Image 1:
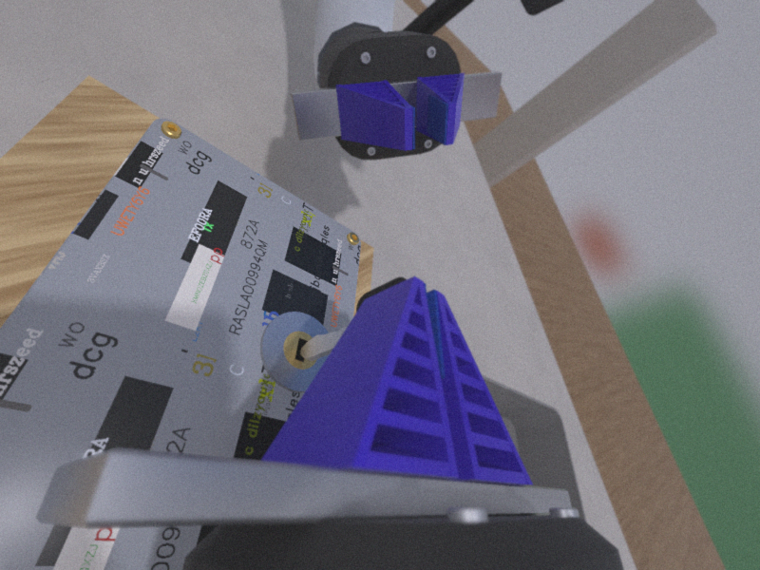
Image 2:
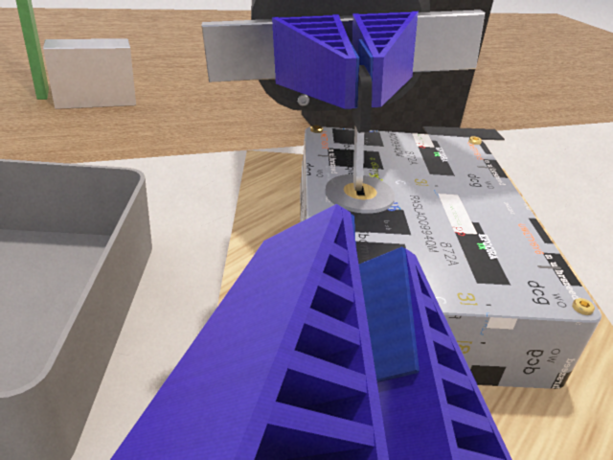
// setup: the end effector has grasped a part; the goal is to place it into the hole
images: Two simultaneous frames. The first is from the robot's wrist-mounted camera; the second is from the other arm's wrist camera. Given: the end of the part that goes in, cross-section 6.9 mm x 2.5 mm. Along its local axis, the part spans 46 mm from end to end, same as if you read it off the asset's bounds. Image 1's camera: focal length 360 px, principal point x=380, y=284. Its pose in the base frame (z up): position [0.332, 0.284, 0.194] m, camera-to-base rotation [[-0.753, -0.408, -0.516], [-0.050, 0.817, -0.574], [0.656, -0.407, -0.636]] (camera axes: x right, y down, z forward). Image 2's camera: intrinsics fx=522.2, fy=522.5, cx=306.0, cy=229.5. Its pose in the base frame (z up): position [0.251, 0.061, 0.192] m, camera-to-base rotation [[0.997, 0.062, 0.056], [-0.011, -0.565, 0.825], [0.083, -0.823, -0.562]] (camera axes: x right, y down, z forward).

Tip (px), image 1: x=303, y=352
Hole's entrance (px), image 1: x=301, y=349
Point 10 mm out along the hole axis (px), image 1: x=318, y=340
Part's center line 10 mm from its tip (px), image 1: x=323, y=344
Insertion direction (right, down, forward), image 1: [-0.66, 0.41, 0.64]
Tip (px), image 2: x=357, y=189
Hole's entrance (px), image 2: x=360, y=190
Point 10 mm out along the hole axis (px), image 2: x=363, y=167
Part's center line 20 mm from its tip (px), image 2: x=359, y=141
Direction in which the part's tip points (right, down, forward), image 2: [0.02, 0.83, 0.56]
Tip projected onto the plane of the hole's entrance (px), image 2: x=357, y=189
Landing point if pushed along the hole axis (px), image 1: x=303, y=352
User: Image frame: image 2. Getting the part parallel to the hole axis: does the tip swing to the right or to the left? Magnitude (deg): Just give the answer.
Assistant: 6° left
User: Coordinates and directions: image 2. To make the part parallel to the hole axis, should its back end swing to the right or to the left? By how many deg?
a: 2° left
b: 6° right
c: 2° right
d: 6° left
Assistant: b
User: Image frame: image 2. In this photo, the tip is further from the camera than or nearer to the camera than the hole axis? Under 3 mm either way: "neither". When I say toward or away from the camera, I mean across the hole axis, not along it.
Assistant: neither
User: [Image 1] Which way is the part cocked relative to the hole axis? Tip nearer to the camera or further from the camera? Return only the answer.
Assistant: Nearer
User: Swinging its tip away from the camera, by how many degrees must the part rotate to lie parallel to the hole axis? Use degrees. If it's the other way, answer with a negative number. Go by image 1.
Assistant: +4
